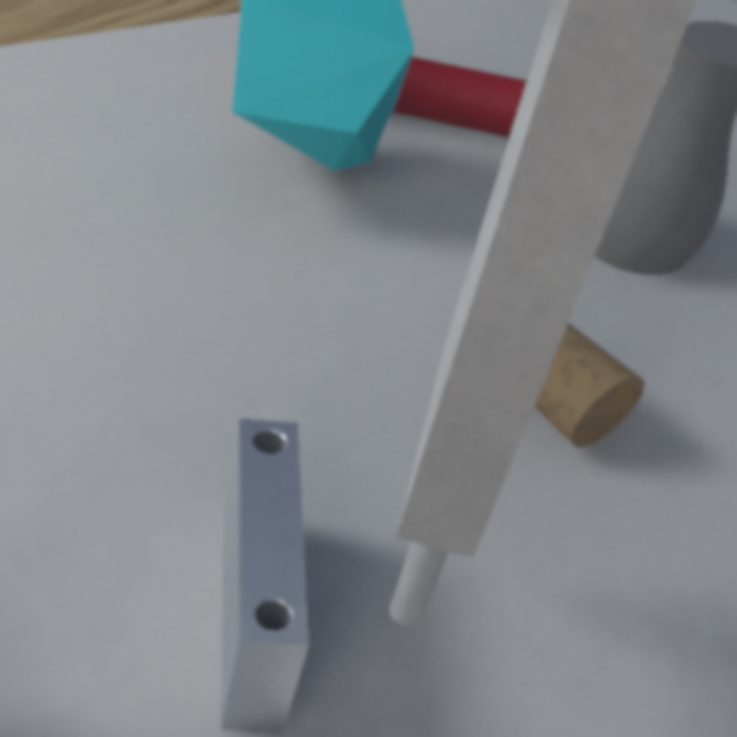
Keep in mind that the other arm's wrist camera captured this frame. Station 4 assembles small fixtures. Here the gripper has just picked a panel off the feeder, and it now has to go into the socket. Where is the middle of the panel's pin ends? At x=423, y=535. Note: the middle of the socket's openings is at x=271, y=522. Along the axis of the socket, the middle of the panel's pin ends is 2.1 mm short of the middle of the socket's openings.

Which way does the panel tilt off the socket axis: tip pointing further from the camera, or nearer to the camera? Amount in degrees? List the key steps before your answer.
Tip at x=423, y=535
50 mm back along its center line: x=554, y=159
If it were straight, that would be at x=559, y=188
The difference has a component of 30.3 px further from the camera
At about 5.58 px/mm, that's 30.3 / 5.58 = 5.4 mm
Its upper end leans asin(5.4 / 50) = 6° that way, so its tip points nearer to the camera
=> 6° nearer
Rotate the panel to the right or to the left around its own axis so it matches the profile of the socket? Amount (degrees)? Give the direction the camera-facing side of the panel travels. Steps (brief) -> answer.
Across its tip, its midline runs from x=408, y=531 to x=439, y=540
Matched to the socket, that would run from x=408, y=534 to x=439, y=537
So it's rolled about 16° to the left
=> 16° right
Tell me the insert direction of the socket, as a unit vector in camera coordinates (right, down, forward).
[-0.05, 0.64, 0.77]
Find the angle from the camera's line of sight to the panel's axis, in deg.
49
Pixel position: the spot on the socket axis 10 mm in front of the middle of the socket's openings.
x=282, y=469
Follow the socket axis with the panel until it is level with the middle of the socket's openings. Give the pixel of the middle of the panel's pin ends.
x=419, y=545
